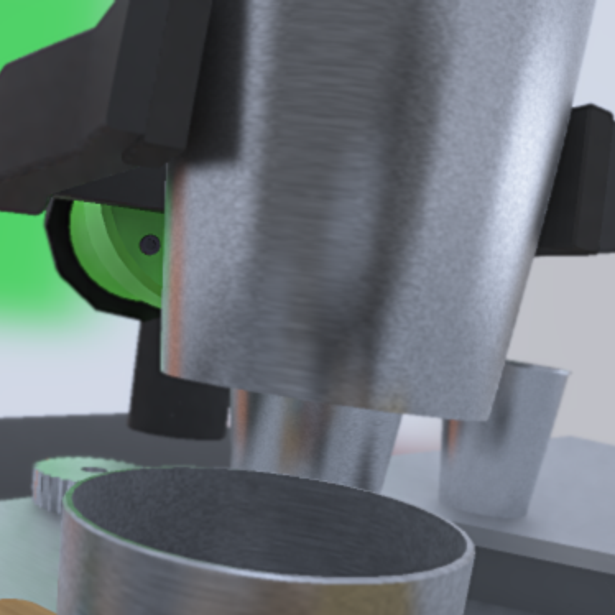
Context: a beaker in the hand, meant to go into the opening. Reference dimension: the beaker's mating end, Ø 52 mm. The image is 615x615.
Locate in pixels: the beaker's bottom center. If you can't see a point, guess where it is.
(325,392)

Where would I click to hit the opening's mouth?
(270,511)

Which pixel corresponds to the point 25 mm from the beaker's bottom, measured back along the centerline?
(348,236)

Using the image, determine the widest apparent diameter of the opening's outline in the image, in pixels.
396

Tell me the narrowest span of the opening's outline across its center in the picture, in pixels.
98

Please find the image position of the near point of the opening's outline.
(256,570)

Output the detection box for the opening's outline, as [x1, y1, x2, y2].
[73, 467, 466, 577]

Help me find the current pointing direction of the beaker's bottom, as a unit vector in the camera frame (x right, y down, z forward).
[-0.15, 0.97, 0.17]

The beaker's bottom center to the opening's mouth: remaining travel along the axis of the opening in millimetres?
18.5 mm

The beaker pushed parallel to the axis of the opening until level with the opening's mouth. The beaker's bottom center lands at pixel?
(309,504)

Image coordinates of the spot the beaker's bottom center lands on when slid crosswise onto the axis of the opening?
(286,391)

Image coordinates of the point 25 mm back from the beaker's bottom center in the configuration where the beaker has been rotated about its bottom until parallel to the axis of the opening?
(346,235)

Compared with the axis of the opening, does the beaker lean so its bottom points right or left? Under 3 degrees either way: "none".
none

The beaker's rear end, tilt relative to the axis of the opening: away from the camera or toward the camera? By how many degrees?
2 degrees away

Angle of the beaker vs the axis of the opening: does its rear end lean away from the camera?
Yes

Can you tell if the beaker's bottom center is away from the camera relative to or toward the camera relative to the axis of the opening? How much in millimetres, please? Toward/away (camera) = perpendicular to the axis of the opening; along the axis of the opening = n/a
7.9 mm away

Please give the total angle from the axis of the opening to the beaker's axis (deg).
2
